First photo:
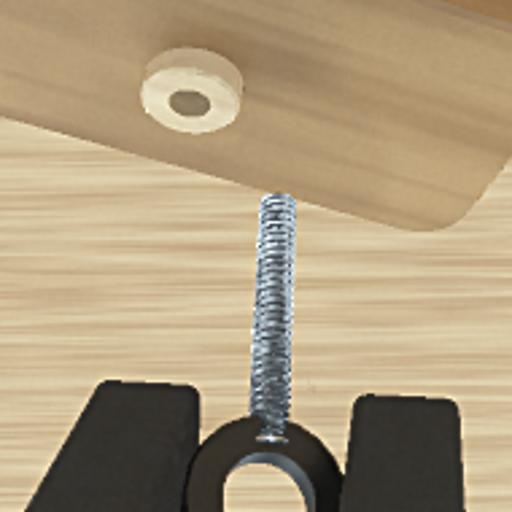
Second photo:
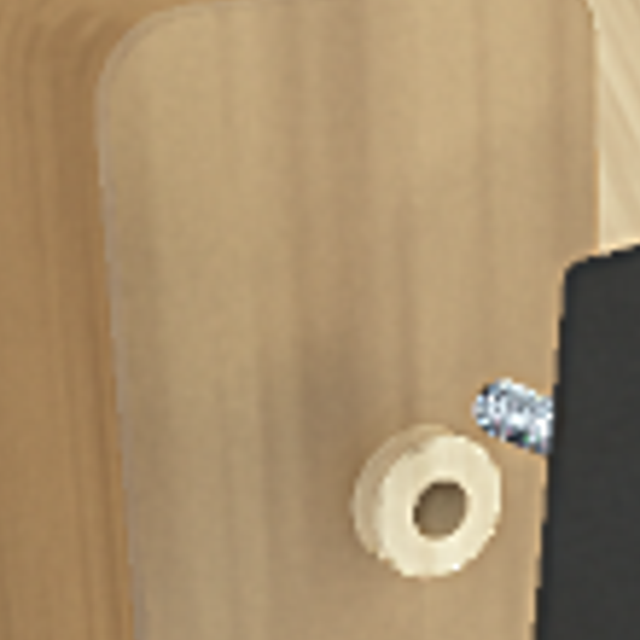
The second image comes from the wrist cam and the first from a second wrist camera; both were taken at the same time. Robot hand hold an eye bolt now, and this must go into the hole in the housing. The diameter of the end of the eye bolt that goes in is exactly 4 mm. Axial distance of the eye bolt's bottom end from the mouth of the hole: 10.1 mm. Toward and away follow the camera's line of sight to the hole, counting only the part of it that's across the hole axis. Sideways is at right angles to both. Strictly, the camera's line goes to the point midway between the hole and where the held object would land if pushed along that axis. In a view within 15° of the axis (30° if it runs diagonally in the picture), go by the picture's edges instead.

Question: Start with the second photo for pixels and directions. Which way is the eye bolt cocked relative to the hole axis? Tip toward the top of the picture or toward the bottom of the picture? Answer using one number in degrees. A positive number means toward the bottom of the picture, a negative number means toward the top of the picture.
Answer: 4
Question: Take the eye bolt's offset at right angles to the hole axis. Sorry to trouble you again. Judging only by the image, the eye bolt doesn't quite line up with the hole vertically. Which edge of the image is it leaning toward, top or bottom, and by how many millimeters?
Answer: Top, 8.3 mm
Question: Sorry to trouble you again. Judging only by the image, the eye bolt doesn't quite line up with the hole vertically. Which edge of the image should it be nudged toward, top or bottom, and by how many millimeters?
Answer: Bottom, 8.3 mm
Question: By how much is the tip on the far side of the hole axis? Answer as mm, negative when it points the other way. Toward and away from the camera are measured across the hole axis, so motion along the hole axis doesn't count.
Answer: -7.7
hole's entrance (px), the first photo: (189, 103)
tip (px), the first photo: (278, 201)
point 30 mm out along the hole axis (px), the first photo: (134, 356)
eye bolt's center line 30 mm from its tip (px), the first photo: (266, 491)
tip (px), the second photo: (496, 407)
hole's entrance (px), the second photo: (441, 509)
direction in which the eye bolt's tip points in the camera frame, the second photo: [-0.59, -0.22, 0.78]
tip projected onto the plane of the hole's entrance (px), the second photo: (422, 367)
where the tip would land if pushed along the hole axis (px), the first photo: (289, 126)
